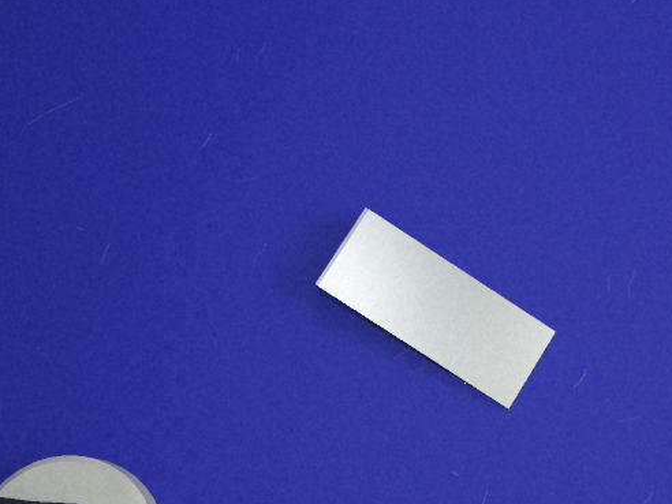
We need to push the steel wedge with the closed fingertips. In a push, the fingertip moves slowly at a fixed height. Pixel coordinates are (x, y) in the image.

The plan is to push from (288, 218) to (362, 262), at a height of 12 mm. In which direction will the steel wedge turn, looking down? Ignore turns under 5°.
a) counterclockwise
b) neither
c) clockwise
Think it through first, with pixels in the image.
In the image, it goes mostly right.
The center of mass is at (412, 295).
The push's line passes through the center of mass.
Pushing right, through the center of mass, slides it with almost no turn.
Answer: b
